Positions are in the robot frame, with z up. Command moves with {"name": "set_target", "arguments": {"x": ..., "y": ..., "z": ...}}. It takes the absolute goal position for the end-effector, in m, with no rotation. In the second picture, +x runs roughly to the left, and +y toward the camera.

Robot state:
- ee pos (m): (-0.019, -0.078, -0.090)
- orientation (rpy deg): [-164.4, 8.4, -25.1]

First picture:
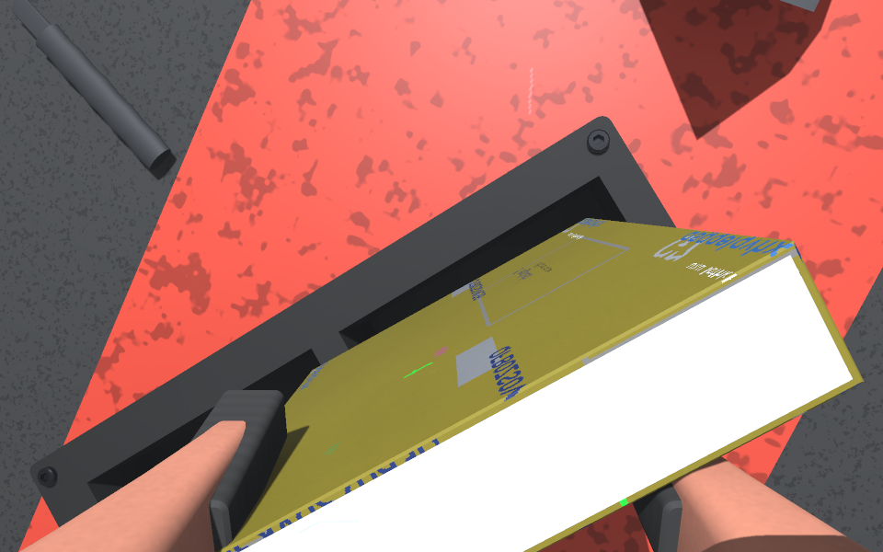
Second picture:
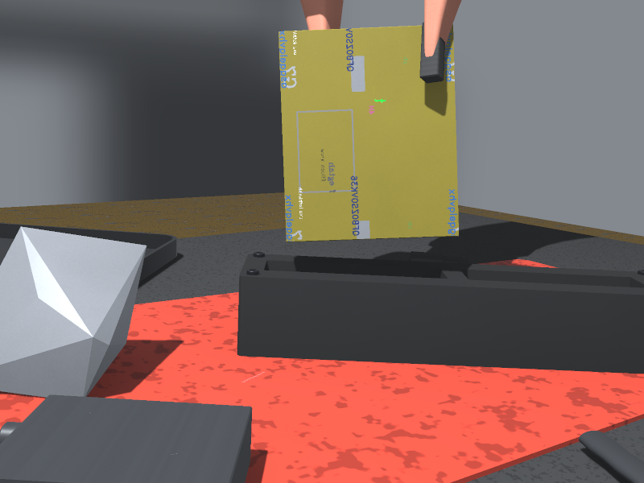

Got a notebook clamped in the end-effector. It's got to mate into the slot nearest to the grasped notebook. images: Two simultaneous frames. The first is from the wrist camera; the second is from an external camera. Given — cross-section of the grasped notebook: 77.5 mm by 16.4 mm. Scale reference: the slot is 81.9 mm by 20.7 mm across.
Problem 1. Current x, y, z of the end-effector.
(-0.019, -0.078, -0.090)

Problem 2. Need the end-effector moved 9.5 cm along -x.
{"name": "set_target", "arguments": {"x": -0.114, "y": -0.078, "z": -0.090}}
